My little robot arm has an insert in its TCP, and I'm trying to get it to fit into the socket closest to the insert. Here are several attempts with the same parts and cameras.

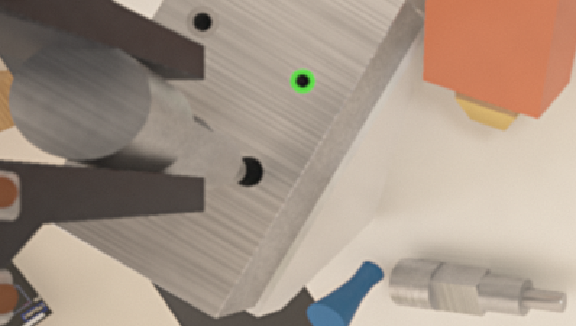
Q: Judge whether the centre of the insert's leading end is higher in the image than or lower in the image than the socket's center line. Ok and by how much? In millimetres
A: 0 mm

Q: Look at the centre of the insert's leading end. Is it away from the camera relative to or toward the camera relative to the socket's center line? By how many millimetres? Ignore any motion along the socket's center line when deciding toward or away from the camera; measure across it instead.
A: 0 mm

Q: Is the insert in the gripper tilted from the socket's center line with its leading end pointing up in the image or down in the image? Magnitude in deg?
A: Down, 7 degrees

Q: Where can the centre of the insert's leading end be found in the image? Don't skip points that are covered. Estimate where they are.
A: x=230, y=169

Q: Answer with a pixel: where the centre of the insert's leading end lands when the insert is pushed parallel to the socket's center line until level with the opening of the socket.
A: x=248, y=172

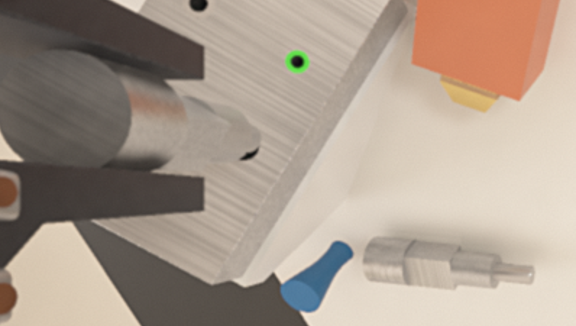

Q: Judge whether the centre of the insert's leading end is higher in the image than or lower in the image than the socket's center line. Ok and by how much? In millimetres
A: Higher, 3 mm

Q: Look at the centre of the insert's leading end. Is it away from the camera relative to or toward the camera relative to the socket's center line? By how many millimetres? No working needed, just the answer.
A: Toward, 9 mm

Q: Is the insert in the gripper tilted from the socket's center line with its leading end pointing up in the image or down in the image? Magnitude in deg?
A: Up, 3 degrees

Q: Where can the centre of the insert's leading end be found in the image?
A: x=246, y=137

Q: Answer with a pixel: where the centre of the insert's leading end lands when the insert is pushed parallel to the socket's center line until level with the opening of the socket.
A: x=274, y=145

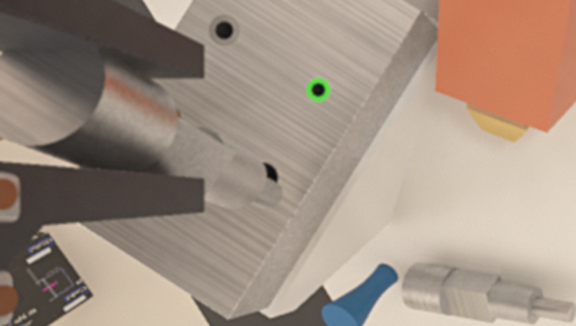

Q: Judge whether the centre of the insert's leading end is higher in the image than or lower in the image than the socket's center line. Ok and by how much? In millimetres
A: Lower, 5 mm

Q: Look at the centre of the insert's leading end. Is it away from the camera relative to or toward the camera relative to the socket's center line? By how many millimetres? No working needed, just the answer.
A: Toward, 10 mm

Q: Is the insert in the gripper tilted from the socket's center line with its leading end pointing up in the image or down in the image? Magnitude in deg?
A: Down, 13 degrees

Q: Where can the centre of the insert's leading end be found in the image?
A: x=269, y=195

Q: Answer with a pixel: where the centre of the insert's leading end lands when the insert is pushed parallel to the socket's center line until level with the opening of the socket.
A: x=293, y=196

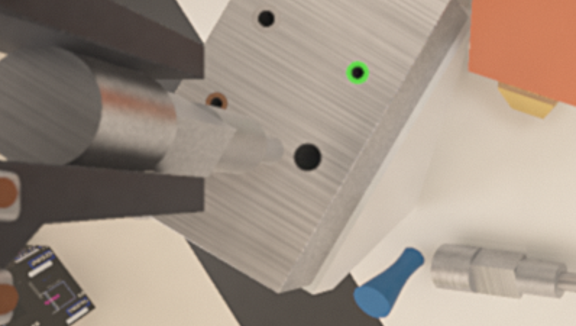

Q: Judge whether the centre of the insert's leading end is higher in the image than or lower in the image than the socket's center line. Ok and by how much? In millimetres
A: 0 mm

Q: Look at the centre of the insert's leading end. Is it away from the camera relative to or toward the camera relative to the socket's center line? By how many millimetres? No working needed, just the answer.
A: 0 mm

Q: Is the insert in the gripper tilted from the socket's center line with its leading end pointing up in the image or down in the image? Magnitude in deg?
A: 0 degrees

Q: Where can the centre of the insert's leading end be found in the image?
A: x=270, y=150

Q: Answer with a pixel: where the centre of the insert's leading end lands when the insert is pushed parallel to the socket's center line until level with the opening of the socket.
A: x=307, y=157
